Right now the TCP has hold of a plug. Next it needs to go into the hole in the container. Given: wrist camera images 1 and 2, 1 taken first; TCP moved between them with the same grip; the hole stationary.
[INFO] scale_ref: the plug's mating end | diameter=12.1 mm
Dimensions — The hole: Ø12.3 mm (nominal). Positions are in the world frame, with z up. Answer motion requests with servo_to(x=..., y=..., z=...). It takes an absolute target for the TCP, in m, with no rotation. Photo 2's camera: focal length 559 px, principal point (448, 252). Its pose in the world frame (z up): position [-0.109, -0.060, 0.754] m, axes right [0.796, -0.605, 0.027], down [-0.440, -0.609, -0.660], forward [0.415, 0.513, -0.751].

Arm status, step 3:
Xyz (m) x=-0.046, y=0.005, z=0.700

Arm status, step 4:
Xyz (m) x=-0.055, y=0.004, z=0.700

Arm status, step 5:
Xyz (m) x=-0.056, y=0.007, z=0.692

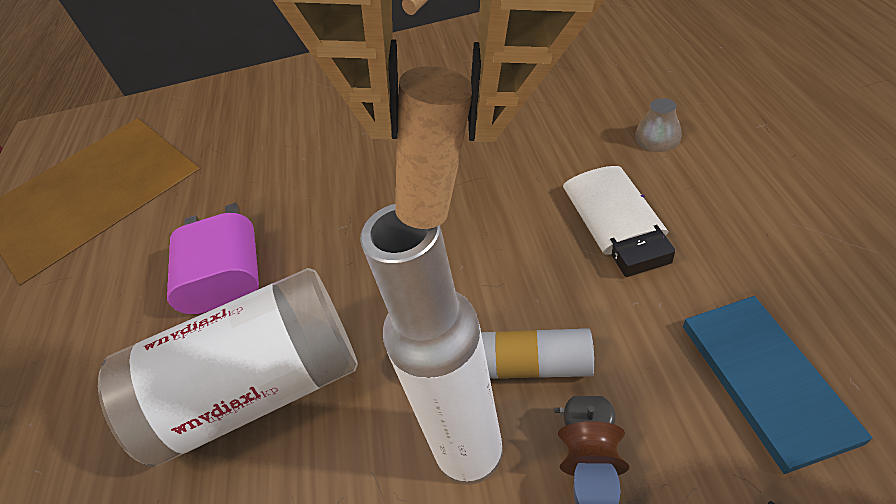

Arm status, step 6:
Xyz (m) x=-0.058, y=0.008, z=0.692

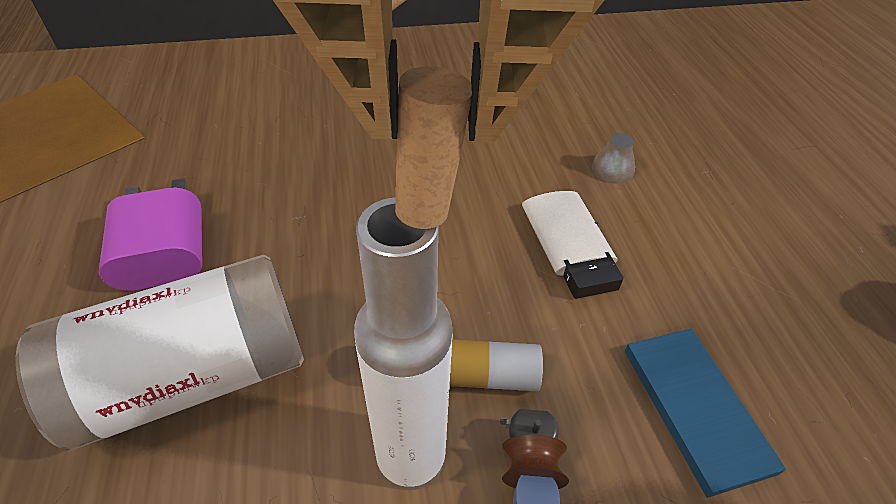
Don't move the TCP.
servo_to(x=-0.058, y=0.008, z=0.692)

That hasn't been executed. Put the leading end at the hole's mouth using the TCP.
servo_to(x=-0.064, y=0.008, z=0.691)

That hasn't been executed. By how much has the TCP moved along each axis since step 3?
x=-0.012, y=0.003, z=-0.008
